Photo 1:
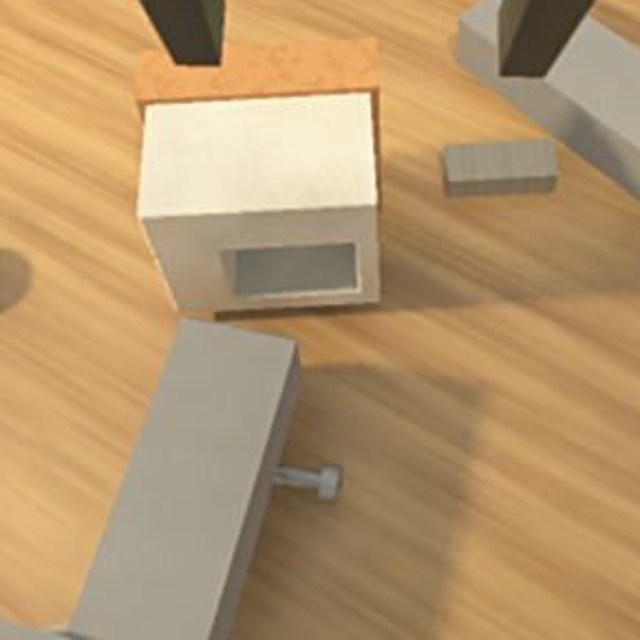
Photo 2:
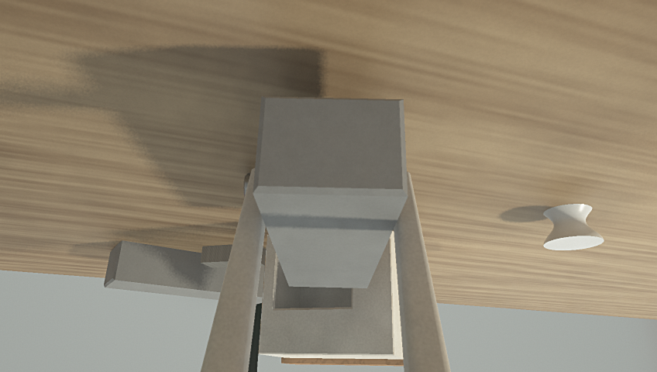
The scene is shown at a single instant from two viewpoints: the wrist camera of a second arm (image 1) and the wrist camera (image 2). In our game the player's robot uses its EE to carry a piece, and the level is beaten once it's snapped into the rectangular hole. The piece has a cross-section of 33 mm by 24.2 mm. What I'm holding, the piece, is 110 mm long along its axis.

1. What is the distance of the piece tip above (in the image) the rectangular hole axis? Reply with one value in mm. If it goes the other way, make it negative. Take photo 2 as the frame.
2.5
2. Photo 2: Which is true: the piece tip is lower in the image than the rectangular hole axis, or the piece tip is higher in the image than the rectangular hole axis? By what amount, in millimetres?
Higher, 2.5 mm
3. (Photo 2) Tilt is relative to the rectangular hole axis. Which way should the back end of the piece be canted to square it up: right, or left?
It should be canted left.
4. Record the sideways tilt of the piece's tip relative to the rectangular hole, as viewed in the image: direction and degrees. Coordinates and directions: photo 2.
Left, 16°
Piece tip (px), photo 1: (245, 343)
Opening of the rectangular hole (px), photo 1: (292, 272)
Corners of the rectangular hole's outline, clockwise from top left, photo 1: (221, 251), (354, 244), (358, 291), (235, 298)
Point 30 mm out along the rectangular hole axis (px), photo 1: (293, 367)
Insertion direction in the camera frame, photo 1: [-0.04, -0.84, 0.54]
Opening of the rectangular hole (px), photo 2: (312, 276)
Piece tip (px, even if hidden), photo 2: (328, 259)
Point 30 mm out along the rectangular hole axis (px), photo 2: (290, 262)
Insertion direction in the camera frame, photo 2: [0.27, 0.37, 0.89]
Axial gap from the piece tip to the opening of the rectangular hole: 20.5 mm
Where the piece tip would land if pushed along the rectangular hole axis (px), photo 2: (340, 269)
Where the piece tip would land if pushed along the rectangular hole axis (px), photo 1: (246, 279)
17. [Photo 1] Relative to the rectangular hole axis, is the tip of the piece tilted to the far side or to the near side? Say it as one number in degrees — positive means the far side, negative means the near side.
-2
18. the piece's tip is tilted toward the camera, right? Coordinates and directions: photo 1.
yes
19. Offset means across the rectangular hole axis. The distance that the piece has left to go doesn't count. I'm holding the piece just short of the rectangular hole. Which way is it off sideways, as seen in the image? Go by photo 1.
Left.
